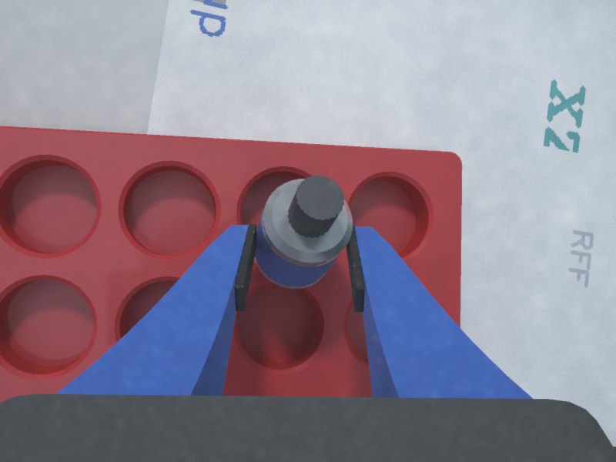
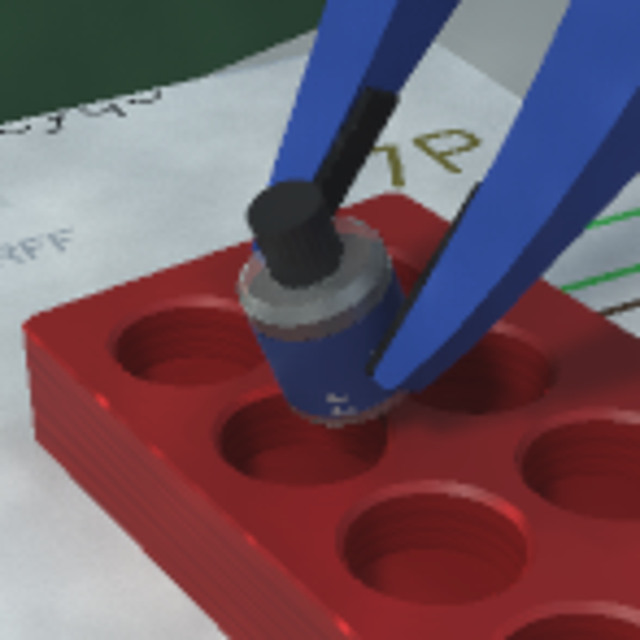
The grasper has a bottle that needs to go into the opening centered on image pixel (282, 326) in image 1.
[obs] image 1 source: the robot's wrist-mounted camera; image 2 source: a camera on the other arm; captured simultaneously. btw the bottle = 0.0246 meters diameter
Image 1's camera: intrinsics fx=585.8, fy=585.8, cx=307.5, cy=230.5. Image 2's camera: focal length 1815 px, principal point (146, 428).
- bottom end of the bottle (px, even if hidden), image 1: (291, 252)
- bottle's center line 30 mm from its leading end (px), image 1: (312, 213)
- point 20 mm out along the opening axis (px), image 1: (293, 335)
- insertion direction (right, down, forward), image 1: [-0.20, 0.03, 0.98]
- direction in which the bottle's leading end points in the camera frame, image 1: [-0.21, 0.38, 0.90]
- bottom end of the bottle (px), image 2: (356, 378)
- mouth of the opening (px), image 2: (470, 364)
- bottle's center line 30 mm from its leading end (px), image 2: (302, 250)
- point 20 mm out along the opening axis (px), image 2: (476, 265)
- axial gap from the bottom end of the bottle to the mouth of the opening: 5 mm
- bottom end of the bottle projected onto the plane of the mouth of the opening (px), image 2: (356, 403)
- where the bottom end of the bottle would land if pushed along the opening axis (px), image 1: (288, 252)
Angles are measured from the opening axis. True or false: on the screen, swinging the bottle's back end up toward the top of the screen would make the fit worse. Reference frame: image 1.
True
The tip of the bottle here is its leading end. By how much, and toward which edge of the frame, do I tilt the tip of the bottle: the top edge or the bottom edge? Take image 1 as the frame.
20° toward the top edge
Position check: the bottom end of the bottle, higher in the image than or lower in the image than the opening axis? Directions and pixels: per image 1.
higher
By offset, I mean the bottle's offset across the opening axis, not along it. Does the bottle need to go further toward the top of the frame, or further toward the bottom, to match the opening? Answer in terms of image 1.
Further toward the bottom
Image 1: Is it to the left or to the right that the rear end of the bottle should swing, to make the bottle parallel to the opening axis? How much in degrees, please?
left, 1 degree
